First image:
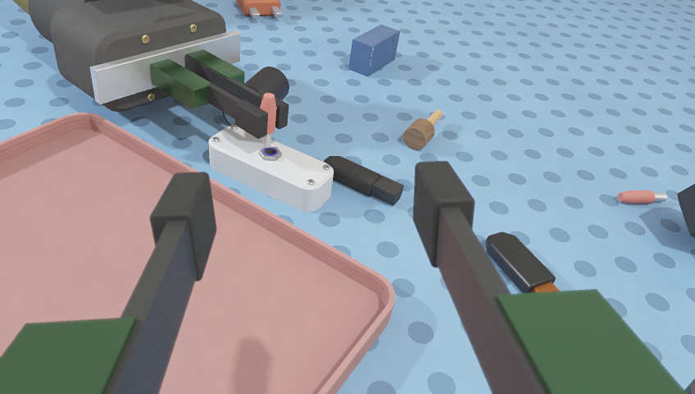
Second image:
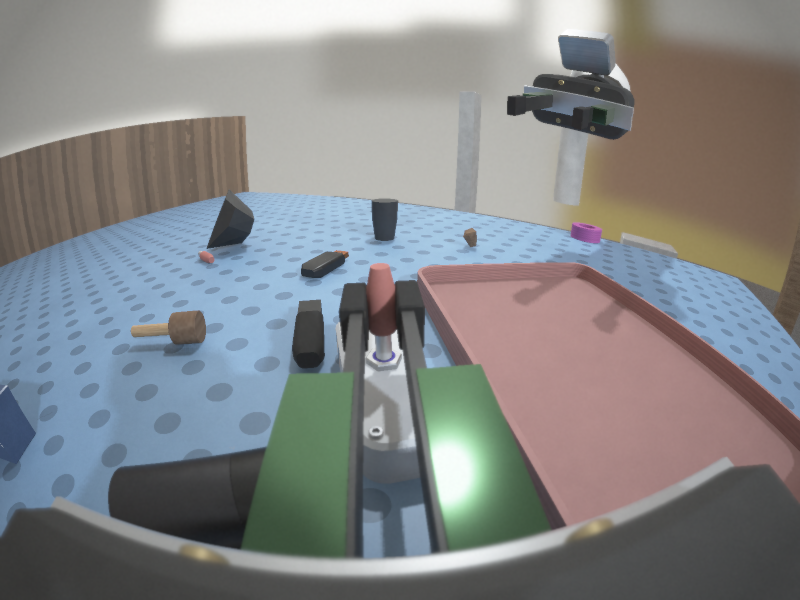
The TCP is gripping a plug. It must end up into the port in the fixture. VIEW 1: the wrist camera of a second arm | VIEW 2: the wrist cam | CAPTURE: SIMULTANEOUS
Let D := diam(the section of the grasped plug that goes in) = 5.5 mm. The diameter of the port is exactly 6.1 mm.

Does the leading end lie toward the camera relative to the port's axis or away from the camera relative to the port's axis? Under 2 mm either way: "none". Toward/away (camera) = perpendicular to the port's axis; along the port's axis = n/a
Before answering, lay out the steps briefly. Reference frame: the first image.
The first image: leading end at [266, 146], port at [270, 151]
The second image: leading end at [384, 357], port at [383, 355]
Let g be the gap along the axis, d the offset away from the first image's camera, and s the offset to the right in the first image
s ≈ -2.7 mm
In the first image it looks 3.0 mm out along the axis: 0.82 g + 0.58 d = 3.0
In the second image it looks -0.6 mm out along the axis: 0.82 g - 0.41 d + 0.39 s = -0.6
Solving: g = 1.8 mm, d = 2.6 mm
So: Away
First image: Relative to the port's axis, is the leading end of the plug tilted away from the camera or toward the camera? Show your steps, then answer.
If it were straight, the plug would be seen about 55° from end-on
It's seen about 57° from end-on
Its top leans 57 - 55 = 2° away from the camera, so its leading end points toward the camera
So: Toward
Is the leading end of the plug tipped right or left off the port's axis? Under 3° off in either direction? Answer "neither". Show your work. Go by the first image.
Leading end at [266, 146]
30 mm back along its center line: [268, 99]
If it were straight, that would be at [267, 100]
The difference has a component of 1.5 px right
At about 1.87 px/mm, that's 1.5 / 1.87 = 0.8 mm
Its top leans asin(0.8 / 30) = 2° that way, so its leading end points left
So: neither
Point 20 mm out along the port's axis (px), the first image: [271, 122]
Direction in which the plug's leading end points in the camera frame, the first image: [-0.14, 0.78, 0.61]
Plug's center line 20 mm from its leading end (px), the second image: [381, 304]
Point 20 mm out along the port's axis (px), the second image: [383, 304]
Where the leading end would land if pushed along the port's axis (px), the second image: [384, 361]
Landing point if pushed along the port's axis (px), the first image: [266, 148]
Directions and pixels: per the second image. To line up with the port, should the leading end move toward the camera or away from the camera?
Away
